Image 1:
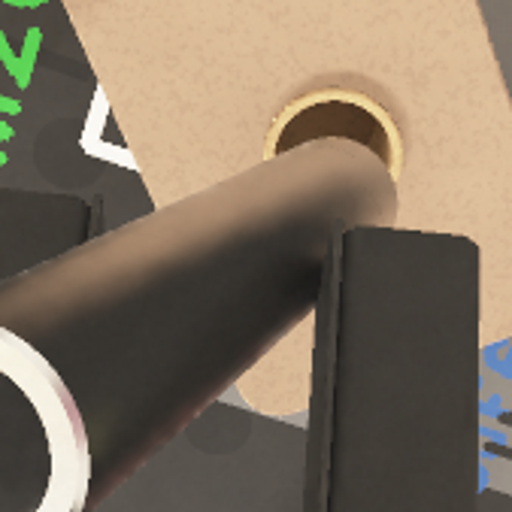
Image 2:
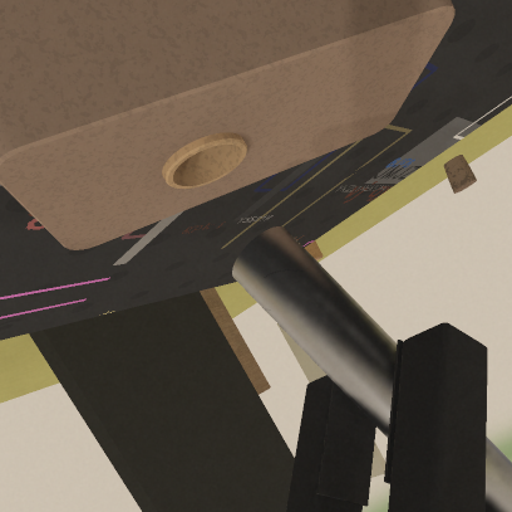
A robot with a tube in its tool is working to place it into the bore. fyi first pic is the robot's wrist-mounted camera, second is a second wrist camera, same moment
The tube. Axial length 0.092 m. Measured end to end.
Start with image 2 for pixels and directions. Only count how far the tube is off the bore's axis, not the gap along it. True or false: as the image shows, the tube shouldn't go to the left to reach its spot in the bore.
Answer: False
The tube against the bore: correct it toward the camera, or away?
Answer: away
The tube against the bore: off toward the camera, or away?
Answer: toward the camera
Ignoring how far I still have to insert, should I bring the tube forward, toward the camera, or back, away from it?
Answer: I should bring it back.
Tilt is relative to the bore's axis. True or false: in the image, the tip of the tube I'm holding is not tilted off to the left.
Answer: False
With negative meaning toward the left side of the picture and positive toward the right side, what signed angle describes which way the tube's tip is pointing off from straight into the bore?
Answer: -15°
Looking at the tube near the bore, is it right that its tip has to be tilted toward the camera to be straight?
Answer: Yes
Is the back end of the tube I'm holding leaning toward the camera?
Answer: Yes.
